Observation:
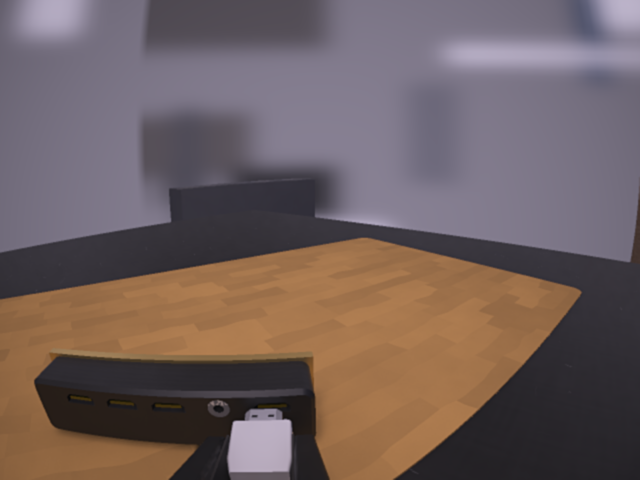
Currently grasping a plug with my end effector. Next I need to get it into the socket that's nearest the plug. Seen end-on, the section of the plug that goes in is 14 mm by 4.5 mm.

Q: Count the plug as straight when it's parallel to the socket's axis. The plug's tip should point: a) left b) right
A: a
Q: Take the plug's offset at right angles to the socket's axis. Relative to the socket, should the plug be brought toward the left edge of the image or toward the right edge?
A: It should be brought toward the right edge.
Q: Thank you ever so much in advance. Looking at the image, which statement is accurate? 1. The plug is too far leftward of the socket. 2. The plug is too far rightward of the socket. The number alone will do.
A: 1
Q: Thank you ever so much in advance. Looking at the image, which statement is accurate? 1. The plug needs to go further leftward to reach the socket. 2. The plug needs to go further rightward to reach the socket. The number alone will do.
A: 2
